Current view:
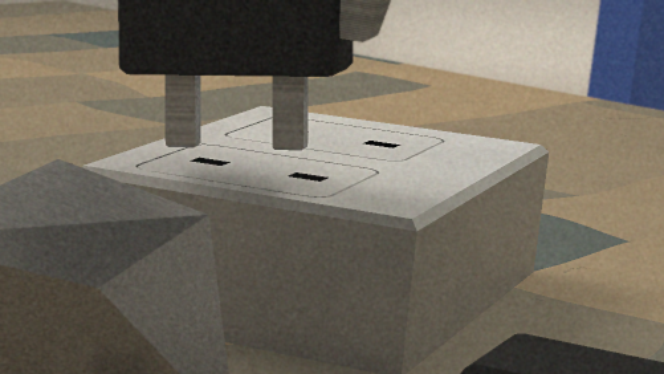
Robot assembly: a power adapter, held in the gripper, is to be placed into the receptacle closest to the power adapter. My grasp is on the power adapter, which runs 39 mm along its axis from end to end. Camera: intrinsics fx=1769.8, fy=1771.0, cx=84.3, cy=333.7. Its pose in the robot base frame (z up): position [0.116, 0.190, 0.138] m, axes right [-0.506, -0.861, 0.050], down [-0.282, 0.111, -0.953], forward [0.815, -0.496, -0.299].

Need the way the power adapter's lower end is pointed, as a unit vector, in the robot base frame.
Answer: [-0.09, -0.03, -1.00]
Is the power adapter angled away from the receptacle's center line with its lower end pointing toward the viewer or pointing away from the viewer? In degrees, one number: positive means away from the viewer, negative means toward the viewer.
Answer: -4
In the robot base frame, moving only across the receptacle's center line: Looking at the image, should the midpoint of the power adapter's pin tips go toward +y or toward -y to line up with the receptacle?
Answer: -y
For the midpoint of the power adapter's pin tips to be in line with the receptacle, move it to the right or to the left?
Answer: Right
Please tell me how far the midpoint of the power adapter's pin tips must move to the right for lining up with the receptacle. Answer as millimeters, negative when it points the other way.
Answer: +5
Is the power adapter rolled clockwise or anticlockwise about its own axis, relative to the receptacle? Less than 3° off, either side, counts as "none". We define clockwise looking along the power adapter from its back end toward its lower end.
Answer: Anticlockwise
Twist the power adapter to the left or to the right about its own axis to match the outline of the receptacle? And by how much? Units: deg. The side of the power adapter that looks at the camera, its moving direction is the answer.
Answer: Left, 9°
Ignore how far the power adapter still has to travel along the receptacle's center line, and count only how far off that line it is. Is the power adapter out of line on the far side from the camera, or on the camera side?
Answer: On the camera side, 10 mm.
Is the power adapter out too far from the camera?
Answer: No
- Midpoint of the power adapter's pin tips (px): [236, 147]
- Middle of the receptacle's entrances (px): [258, 169]
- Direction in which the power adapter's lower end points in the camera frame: [0.02, 0.97, 0.23]
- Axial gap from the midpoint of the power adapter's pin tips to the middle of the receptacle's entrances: 6 mm
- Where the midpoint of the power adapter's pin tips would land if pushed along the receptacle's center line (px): [233, 178]
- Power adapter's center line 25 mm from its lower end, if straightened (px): [245, 22]
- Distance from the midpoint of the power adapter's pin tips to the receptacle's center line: 11 mm
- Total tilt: 6°
